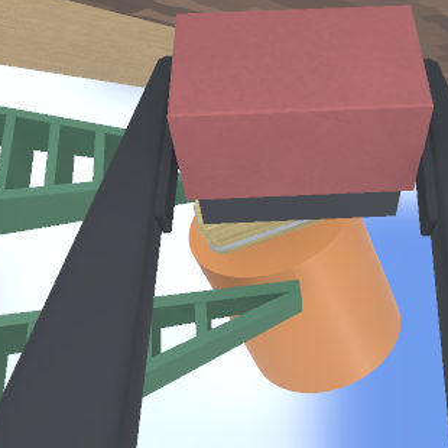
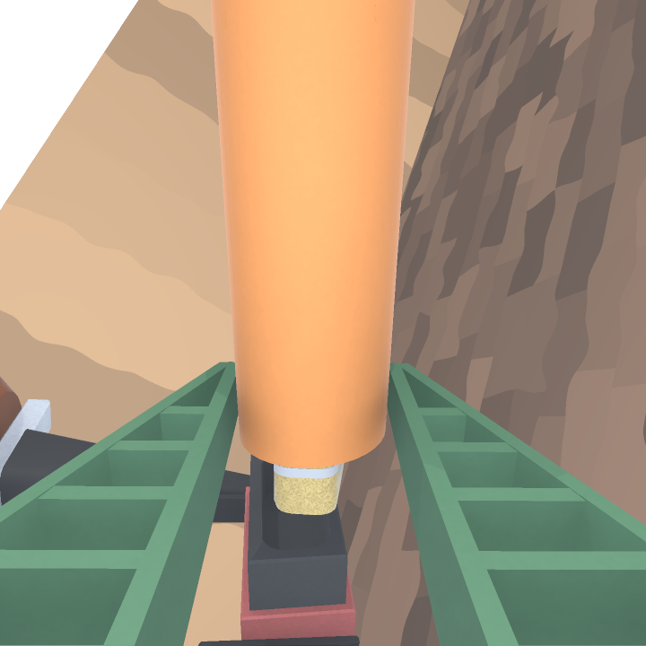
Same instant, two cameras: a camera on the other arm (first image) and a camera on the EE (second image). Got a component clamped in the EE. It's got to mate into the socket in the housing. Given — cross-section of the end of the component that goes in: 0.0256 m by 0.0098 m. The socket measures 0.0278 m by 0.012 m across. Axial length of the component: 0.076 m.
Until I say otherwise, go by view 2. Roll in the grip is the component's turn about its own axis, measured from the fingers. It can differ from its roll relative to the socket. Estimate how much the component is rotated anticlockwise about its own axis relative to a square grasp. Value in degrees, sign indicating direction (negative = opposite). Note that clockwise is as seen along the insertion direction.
-7

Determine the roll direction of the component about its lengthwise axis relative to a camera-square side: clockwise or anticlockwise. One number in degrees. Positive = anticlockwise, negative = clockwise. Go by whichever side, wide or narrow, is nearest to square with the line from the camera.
-7

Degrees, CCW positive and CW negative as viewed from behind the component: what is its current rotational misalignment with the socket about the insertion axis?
-12°

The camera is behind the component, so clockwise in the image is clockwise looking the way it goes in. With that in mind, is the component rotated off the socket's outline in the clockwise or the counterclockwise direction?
It's rotated off in the clockwise direction.

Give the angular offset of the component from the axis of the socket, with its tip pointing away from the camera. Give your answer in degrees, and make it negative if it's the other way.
-12

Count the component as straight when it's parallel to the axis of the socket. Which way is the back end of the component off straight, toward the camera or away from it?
Away from the camera, by 12°.

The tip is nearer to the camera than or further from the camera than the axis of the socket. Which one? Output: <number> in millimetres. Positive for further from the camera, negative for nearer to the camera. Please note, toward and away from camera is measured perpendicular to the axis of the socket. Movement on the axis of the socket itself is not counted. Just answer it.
-7.0

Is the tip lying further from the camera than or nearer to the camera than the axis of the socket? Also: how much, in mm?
Nearer, 7.0 mm

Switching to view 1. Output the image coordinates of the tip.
(258, 192)

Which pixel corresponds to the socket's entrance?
(297, 179)

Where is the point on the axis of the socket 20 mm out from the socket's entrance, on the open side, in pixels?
(297, 234)

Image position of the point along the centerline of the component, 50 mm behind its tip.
(308, 295)

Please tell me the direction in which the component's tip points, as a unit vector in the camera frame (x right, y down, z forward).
[-0.21, -0.63, -0.75]

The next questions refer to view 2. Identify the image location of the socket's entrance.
(292, 495)

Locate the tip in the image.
(313, 478)

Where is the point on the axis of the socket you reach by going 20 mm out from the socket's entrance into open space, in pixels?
(292, 402)

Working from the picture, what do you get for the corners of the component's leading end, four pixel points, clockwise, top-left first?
(297, 450), (345, 452), (334, 516), (272, 512)

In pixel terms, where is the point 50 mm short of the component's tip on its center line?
(314, 177)

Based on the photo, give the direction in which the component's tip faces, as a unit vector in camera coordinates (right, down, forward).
[0.00, 0.98, 0.18]

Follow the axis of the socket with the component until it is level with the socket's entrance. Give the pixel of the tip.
(313, 520)

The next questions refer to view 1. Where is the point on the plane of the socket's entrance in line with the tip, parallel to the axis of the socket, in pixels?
(255, 165)
